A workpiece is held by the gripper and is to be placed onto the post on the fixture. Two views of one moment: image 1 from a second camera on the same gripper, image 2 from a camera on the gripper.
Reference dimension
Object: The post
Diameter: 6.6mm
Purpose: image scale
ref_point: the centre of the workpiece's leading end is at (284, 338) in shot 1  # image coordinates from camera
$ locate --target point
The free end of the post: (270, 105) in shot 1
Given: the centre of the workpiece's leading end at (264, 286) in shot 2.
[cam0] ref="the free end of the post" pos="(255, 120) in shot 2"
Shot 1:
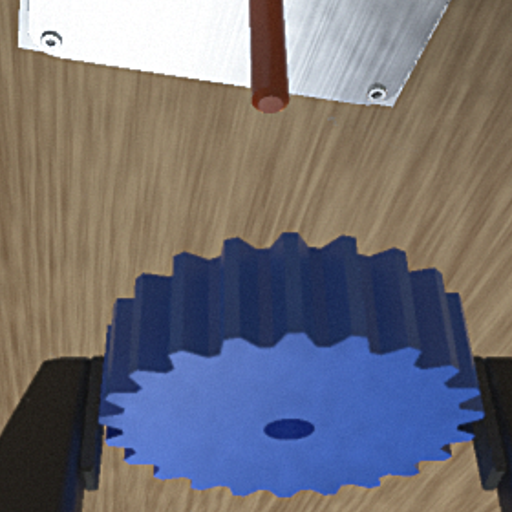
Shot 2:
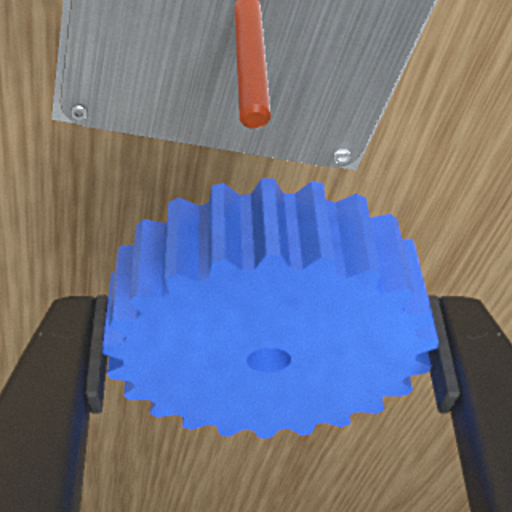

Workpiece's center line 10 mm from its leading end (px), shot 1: (287, 403)
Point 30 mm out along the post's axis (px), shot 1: (277, 252)
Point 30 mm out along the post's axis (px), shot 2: (262, 226)
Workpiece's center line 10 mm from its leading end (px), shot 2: (267, 338)
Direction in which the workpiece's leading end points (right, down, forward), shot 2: [0.00, -0.72, 0.70]
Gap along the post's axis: 44.1 mm
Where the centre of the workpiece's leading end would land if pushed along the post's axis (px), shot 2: (252, 117)
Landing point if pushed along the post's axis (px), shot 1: (273, 108)

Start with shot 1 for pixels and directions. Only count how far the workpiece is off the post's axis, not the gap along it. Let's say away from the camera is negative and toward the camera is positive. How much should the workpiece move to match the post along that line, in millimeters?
+0.7 mm

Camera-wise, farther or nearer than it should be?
Farther

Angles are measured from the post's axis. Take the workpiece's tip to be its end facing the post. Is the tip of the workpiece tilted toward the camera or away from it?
away

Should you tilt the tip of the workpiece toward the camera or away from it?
toward

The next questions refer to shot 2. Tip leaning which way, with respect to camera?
Toward the camera.

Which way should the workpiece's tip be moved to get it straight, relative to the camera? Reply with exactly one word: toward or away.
away
